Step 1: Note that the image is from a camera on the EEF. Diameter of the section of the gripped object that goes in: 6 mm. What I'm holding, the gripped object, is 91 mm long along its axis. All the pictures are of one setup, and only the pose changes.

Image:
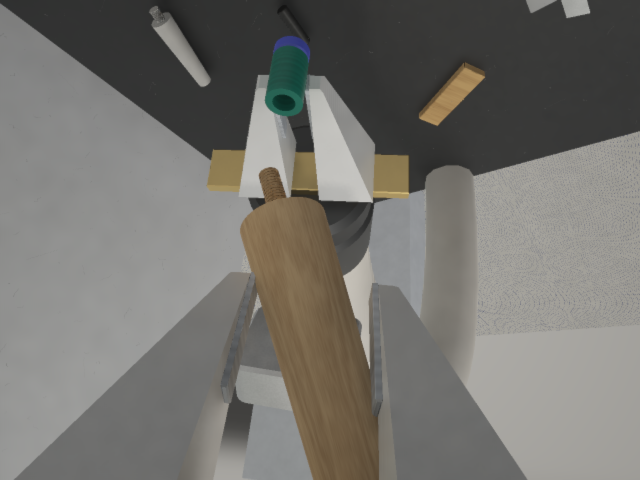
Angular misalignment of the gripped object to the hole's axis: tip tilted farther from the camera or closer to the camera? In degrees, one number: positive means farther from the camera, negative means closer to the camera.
9.7

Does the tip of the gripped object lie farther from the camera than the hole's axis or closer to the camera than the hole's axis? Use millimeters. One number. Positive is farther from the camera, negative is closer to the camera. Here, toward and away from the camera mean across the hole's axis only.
-3.9

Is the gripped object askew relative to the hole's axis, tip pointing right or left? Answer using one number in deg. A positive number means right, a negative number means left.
-19.7

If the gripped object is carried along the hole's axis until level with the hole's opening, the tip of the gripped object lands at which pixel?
(281, 93)

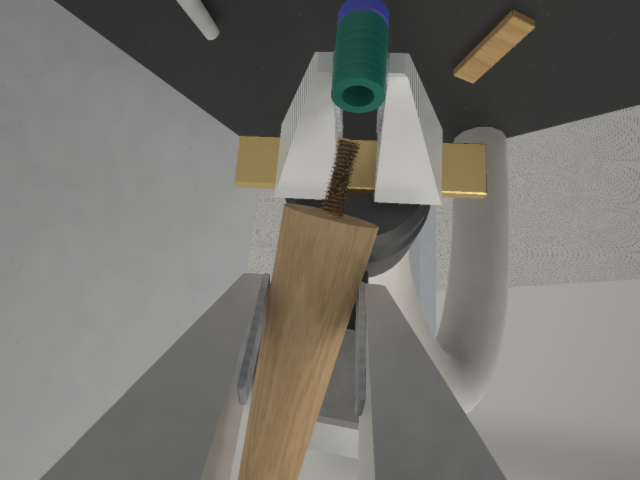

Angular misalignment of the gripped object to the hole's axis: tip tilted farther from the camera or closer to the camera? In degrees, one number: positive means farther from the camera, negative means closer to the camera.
-26.9

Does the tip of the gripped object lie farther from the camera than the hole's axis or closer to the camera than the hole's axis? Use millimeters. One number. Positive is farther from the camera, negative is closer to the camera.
3.4

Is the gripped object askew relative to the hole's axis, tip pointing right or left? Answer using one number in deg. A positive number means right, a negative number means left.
9.7

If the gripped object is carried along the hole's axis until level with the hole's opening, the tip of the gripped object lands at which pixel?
(352, 105)

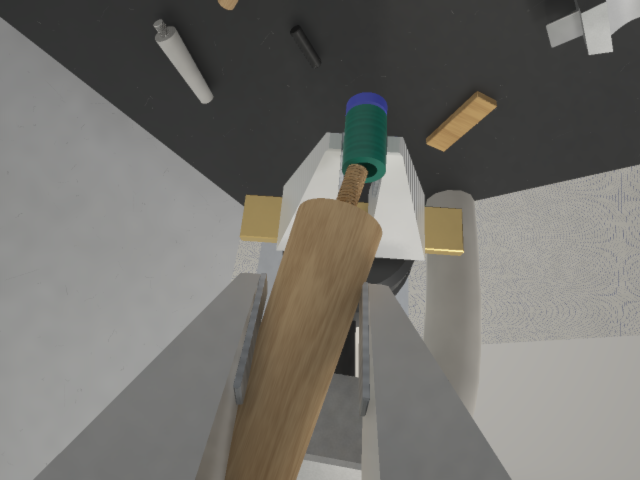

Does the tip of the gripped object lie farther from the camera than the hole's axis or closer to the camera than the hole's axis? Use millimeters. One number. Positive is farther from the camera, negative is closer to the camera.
-1.1

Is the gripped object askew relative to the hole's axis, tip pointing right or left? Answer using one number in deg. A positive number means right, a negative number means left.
12.9

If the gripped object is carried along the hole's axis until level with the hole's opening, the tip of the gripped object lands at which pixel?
(357, 167)

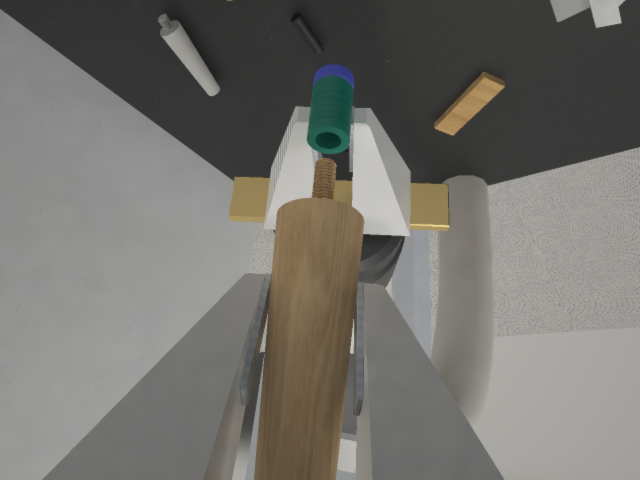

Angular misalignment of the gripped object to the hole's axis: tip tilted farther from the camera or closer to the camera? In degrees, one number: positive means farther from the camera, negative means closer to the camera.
0.0

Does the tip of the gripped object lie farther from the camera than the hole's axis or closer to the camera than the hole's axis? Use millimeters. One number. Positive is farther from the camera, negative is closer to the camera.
0.0

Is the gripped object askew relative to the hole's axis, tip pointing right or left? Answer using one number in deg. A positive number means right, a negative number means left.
0.0

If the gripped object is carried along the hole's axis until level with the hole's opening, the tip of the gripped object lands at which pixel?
(328, 140)

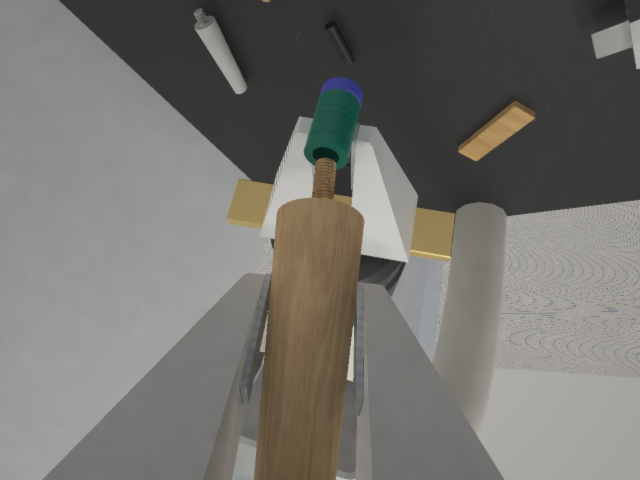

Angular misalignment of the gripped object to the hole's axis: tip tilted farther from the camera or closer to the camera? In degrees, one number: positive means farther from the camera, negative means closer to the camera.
0.0

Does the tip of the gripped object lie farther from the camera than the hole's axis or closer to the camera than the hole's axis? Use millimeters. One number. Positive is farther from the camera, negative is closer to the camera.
2.7

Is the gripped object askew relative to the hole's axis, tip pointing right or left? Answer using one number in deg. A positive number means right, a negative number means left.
-7.5

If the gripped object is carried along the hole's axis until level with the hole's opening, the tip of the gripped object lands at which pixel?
(326, 162)

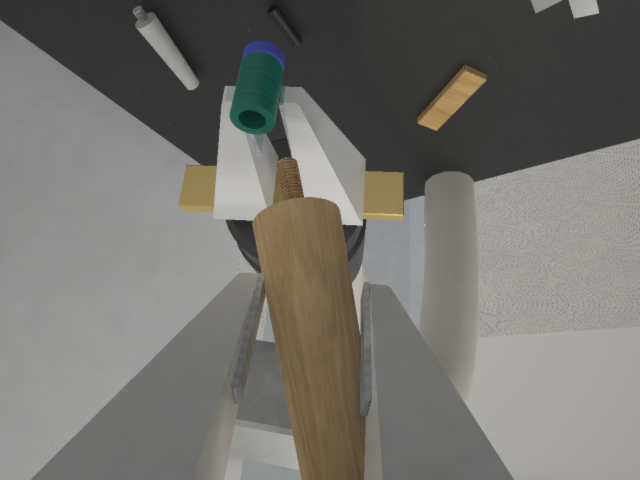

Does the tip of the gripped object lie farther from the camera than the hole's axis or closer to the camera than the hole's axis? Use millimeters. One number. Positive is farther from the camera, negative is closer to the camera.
4.0

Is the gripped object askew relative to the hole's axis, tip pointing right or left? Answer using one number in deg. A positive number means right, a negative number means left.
-15.2

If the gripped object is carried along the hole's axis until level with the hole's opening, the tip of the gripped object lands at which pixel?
(290, 137)

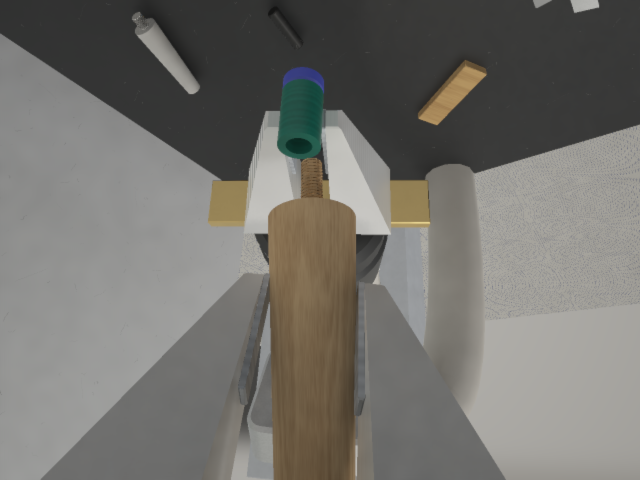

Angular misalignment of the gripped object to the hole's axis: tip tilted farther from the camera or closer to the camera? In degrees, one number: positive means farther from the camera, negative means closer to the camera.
1.5

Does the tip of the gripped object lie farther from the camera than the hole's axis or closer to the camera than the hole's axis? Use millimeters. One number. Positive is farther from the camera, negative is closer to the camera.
0.8

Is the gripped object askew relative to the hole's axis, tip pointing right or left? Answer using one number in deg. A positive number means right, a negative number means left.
-3.3

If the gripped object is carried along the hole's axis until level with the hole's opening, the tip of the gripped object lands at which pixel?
(312, 149)

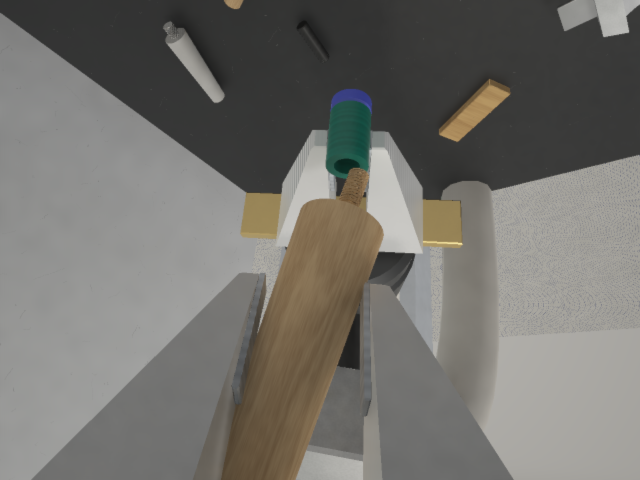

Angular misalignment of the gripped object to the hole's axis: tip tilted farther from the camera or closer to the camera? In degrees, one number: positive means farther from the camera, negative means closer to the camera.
4.4

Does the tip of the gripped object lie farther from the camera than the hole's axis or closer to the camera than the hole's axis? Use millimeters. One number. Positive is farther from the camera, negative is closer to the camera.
0.0

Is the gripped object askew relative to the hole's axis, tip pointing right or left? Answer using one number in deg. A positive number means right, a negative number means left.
13.0

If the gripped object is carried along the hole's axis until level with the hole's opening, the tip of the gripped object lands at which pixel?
(359, 167)
